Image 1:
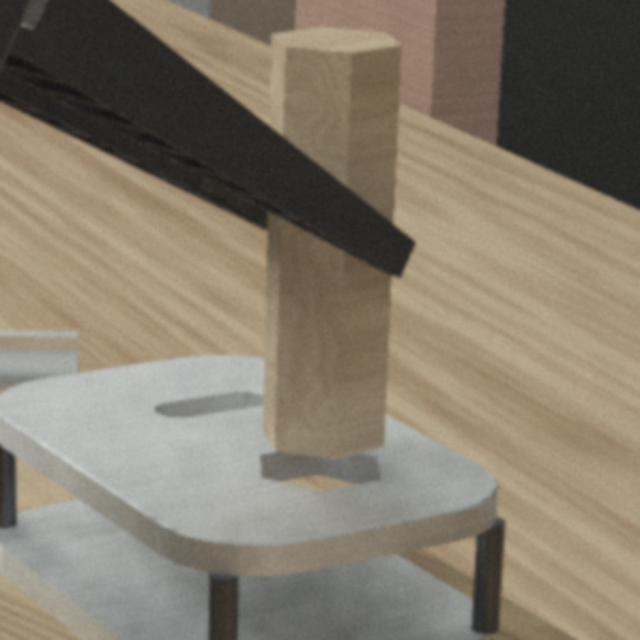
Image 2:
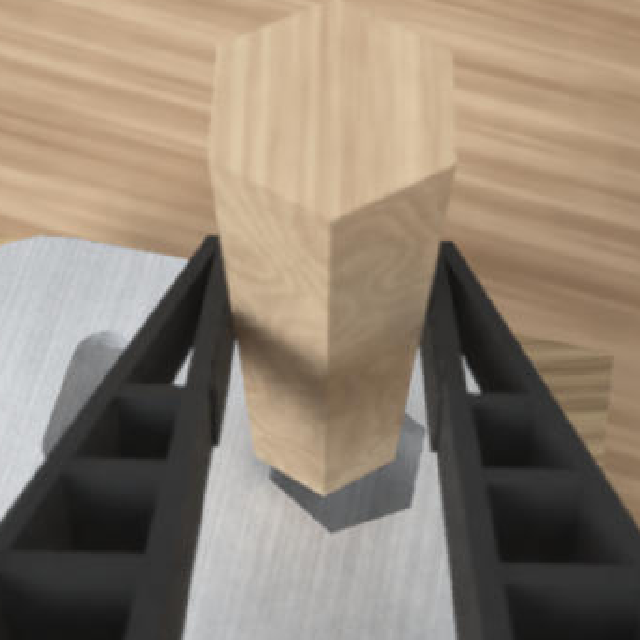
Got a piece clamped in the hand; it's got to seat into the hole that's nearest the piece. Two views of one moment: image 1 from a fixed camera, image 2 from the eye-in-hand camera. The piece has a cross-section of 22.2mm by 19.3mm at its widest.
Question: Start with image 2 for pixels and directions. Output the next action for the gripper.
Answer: Roll the piece 11° clockwise, as seen from its rear end. Move the piece 3.4 mm right and 3.5 mm towards the camera. Then slide it straight in.
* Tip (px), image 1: (322, 438)
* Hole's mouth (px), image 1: (319, 467)
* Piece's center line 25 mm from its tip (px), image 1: (327, 299)
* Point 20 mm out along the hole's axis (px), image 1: (323, 356)
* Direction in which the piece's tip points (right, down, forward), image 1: [-0.03, 0.93, 0.38]
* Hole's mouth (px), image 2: (348, 453)
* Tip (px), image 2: (325, 419)
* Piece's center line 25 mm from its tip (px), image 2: (327, 342)
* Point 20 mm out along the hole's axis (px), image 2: (352, 399)
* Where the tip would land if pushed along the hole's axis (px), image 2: (325, 429)
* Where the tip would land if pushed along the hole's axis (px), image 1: (322, 458)
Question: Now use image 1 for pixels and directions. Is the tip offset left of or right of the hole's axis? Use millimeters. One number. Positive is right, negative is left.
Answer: 0.4
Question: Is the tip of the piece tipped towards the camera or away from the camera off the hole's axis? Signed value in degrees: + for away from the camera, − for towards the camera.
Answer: 0
